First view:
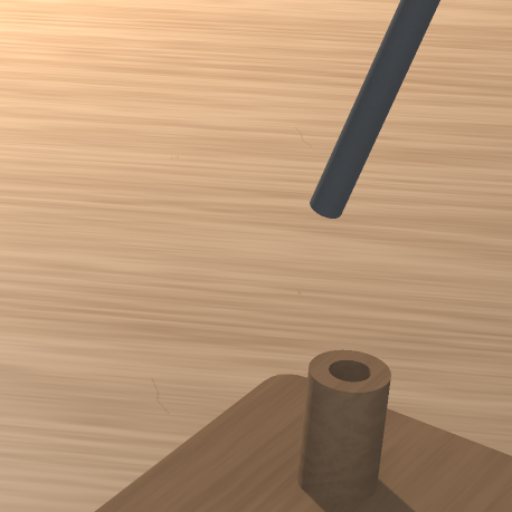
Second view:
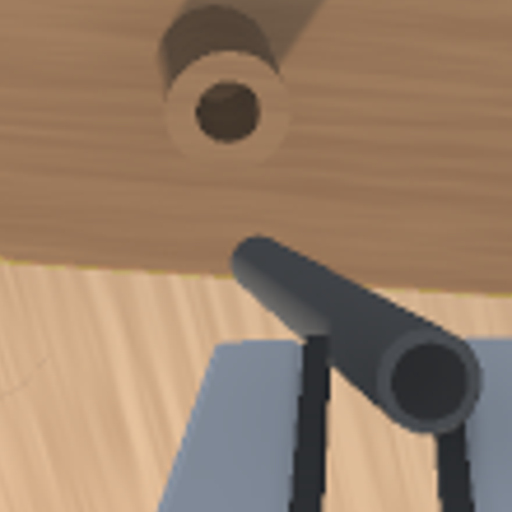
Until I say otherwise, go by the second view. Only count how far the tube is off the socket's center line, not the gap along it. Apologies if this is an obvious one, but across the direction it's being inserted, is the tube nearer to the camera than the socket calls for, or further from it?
further
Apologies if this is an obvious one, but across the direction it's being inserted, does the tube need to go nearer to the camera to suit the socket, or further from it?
nearer
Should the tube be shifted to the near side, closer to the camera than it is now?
Yes
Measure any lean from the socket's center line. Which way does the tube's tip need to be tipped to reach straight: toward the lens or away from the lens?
Toward the lens, by 16°.
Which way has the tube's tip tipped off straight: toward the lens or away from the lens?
Away from the lens, by 16°.
